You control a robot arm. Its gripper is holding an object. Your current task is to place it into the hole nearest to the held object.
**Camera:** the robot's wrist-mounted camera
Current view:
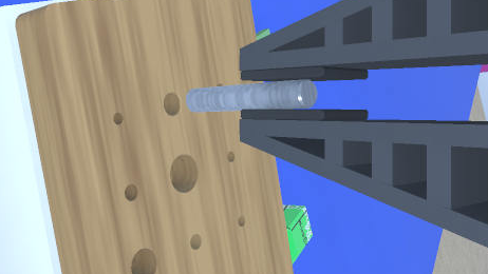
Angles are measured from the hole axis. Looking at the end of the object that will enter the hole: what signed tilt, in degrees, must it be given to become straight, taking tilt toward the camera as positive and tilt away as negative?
3°

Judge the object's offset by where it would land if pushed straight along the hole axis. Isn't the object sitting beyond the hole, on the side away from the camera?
No

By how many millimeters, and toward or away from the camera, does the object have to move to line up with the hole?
4.8 mm away from the camera.
